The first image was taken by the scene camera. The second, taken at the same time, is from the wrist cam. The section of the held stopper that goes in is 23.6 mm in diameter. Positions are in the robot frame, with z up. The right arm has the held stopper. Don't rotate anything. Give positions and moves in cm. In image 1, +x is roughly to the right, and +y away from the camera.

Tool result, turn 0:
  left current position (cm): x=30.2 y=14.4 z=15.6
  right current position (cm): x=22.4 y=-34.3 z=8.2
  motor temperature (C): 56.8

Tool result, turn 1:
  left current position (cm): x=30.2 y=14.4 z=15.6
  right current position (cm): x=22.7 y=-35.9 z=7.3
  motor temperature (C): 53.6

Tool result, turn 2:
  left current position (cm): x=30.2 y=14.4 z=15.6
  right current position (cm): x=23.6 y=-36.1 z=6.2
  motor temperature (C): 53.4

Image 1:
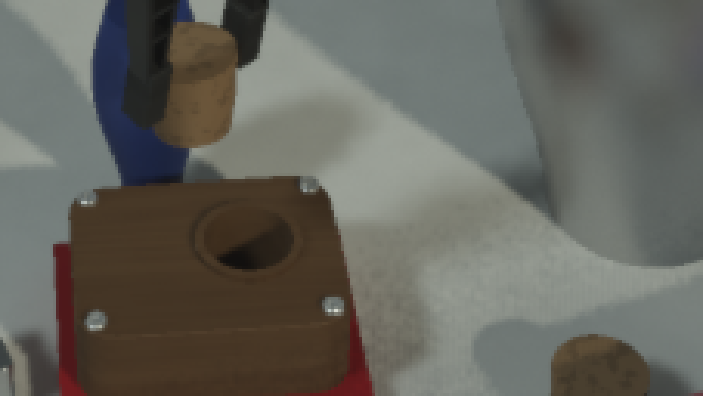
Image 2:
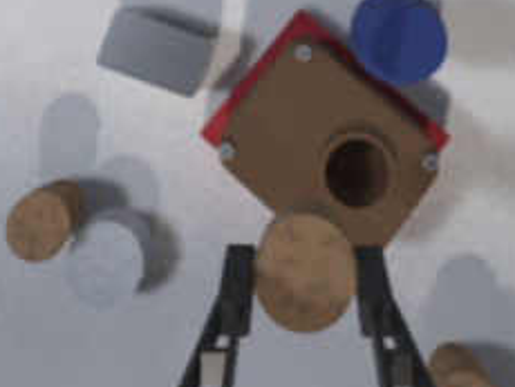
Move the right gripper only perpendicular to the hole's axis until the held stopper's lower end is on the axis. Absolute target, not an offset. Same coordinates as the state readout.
x=25.2 y=-34.9 z=6.2
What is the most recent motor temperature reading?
53.4 C
